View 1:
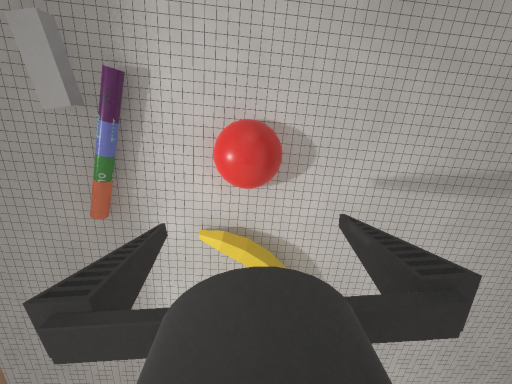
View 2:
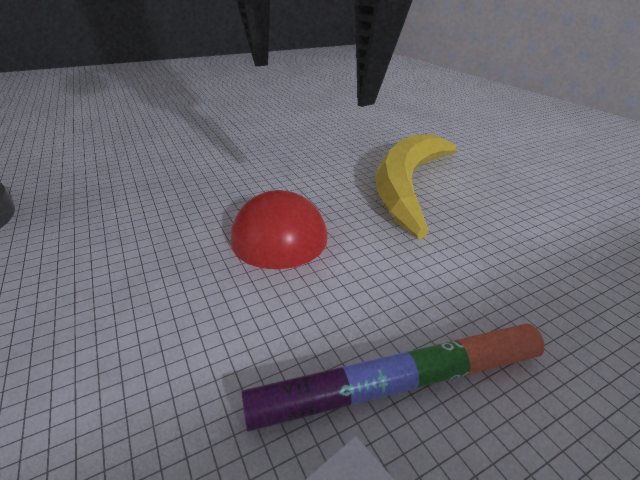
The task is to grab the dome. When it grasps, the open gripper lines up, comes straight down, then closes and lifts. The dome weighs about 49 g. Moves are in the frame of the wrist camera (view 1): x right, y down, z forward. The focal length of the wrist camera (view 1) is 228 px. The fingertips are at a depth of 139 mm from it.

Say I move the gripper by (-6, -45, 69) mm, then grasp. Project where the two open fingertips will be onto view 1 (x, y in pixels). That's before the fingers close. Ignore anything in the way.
(189, 167) and (304, 161)

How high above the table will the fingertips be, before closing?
21 mm

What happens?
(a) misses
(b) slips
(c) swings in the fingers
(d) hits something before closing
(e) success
b

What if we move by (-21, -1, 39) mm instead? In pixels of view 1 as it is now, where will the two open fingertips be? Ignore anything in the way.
(159, 220) and (294, 213)

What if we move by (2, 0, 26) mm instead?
(183, 223) and (328, 215)

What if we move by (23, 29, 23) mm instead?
(211, 265) and (359, 257)
